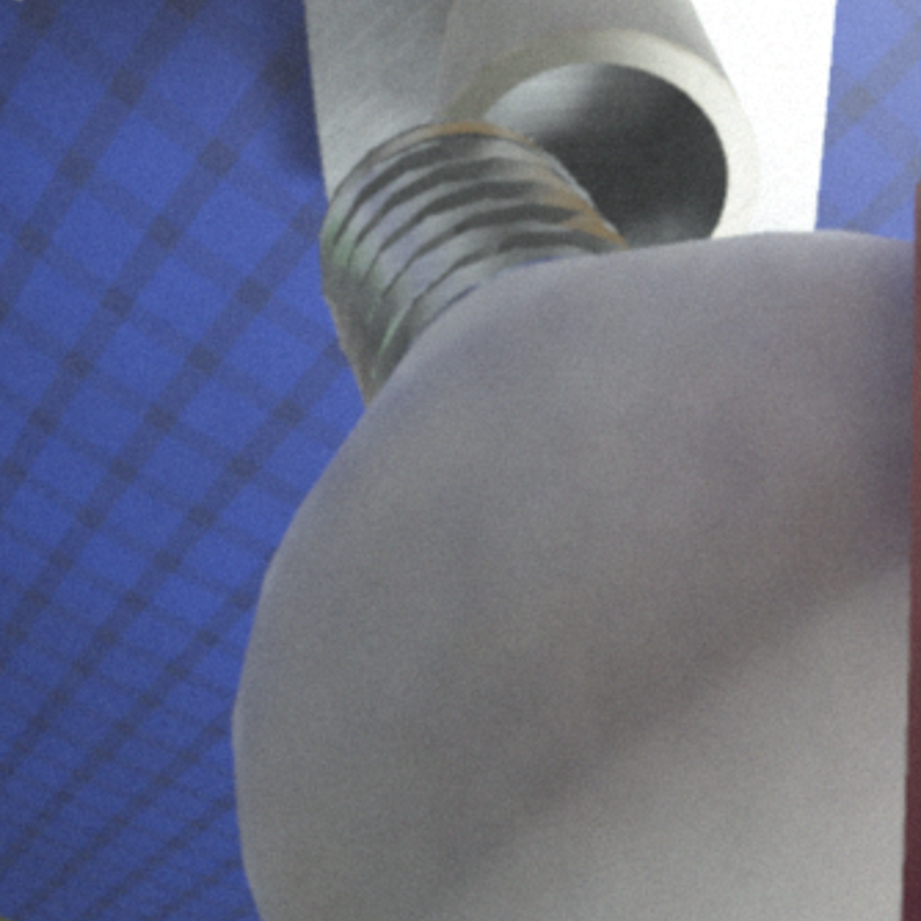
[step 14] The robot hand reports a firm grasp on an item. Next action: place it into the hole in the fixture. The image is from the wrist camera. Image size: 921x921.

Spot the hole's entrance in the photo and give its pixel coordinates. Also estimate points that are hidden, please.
(595, 189)

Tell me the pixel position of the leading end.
(446, 238)

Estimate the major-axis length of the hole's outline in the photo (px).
271 px

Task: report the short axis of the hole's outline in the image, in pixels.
238 px

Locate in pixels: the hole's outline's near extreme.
(595, 62)

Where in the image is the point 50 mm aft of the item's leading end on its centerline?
(710, 639)

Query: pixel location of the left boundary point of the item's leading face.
(325, 263)

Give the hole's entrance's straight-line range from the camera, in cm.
10.3 cm

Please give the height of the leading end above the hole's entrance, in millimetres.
3.9 mm

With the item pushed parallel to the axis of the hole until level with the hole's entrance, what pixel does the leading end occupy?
(448, 216)

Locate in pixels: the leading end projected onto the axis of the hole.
(598, 210)

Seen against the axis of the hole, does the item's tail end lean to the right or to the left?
right

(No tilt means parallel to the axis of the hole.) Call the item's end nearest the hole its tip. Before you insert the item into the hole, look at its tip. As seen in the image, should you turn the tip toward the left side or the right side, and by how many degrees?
The right side, 19 degrees

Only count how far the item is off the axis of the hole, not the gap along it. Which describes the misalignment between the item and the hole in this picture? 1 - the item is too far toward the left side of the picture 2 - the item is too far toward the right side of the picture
1

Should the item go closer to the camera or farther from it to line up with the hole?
Closer

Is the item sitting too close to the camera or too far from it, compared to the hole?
Too far
